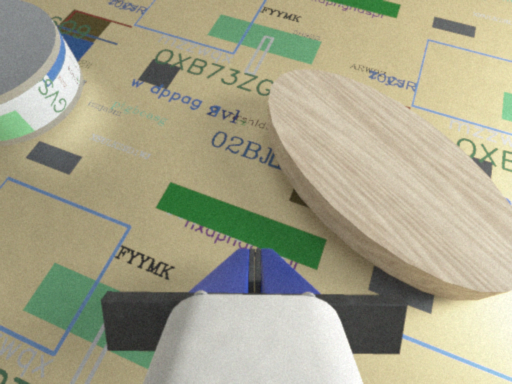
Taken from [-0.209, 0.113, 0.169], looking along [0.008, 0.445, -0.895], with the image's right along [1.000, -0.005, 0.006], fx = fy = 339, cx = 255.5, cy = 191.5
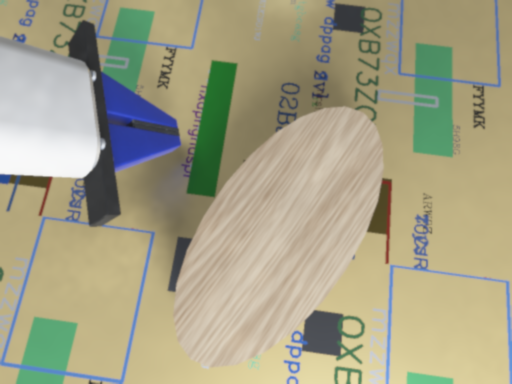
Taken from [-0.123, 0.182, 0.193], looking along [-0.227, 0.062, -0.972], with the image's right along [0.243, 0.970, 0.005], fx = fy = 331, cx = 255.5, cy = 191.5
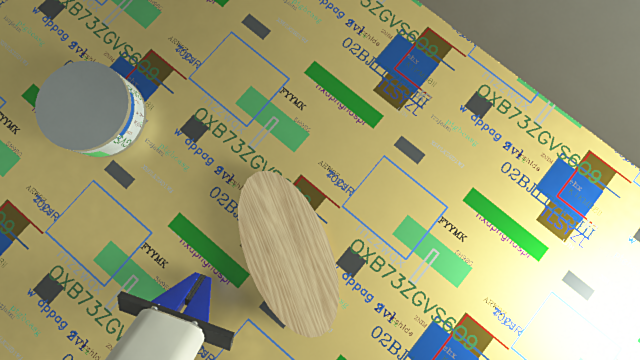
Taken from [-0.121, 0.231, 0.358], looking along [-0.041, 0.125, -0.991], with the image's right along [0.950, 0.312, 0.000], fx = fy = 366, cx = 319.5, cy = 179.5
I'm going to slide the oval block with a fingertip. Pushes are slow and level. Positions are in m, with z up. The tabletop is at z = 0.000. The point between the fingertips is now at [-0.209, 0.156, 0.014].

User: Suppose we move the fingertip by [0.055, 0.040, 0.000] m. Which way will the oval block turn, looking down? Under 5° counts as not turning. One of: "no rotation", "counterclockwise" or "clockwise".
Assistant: no rotation

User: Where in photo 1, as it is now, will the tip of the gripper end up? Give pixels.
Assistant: [360, 181]

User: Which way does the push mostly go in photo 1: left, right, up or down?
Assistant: right

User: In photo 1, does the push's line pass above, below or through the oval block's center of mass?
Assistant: Through it

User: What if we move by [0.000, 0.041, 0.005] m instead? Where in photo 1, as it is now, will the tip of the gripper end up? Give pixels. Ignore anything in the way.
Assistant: [254, 175]
